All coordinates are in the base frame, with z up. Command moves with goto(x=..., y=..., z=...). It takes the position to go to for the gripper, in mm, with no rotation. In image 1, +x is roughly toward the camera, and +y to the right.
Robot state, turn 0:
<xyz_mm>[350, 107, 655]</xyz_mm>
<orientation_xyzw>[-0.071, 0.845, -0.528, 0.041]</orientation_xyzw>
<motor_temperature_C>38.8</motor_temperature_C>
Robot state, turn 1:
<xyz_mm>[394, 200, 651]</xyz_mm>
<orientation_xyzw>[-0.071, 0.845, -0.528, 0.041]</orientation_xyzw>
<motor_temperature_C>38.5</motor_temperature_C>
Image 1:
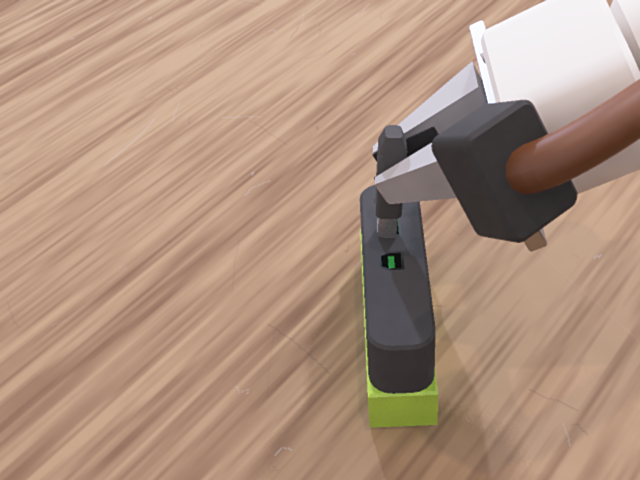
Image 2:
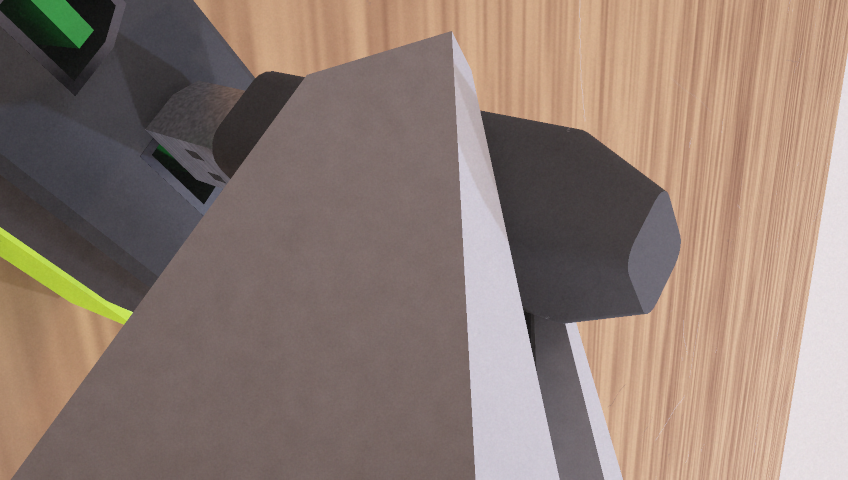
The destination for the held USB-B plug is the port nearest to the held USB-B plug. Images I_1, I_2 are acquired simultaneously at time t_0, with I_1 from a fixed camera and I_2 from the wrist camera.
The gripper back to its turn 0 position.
goto(x=350, y=107, z=655)
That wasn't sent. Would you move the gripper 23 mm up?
goto(x=394, y=200, z=674)
